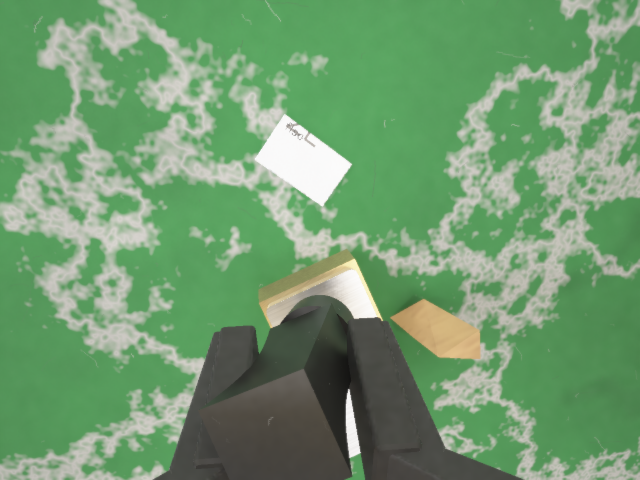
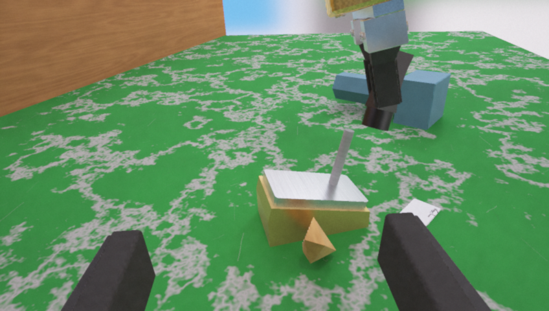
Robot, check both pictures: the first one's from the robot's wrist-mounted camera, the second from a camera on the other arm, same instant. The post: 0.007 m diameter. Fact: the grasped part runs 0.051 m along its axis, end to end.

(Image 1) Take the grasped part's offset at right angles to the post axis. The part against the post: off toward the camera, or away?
toward the camera
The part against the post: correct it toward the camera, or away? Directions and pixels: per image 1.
away
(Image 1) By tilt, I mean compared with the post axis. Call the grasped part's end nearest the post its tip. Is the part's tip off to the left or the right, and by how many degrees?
The right, 11°
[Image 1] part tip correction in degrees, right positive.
-11
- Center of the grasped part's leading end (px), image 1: (320, 329)
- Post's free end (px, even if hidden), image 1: (328, 380)
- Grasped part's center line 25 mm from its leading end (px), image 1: (305, 366)
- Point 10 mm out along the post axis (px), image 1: (331, 397)
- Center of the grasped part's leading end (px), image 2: (374, 127)
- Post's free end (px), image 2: (349, 130)
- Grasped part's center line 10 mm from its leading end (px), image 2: (378, 113)
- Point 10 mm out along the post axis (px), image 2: (353, 116)
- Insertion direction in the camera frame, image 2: [-0.20, 0.90, 0.40]
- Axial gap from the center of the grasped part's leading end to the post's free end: 5.5 mm
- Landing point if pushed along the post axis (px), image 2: (372, 134)
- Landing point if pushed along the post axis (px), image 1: (319, 323)
